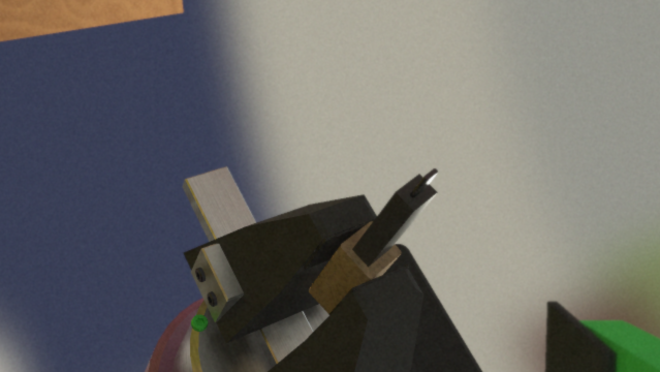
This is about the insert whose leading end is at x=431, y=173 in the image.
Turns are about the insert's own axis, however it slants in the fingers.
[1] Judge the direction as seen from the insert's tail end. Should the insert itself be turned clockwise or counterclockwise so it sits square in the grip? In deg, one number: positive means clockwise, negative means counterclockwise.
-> -15

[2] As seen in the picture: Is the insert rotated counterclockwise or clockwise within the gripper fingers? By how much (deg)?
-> 15 degrees counterclockwise

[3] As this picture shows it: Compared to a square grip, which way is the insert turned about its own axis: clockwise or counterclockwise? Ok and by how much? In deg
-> 15 degrees counterclockwise

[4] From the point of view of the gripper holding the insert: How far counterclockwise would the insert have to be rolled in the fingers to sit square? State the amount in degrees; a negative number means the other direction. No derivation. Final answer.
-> 15
